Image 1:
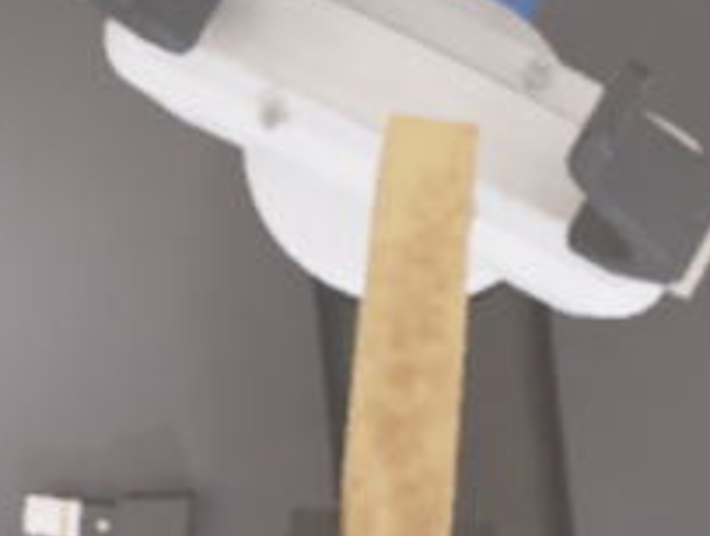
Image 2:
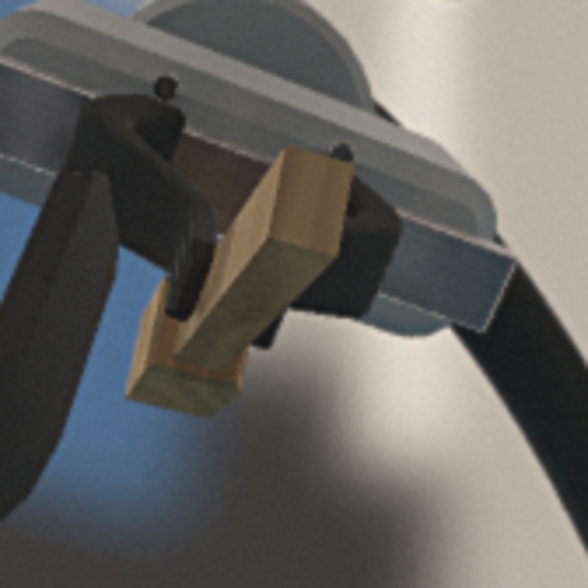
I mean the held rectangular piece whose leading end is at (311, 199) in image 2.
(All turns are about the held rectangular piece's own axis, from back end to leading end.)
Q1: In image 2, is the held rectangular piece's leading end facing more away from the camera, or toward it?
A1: Toward
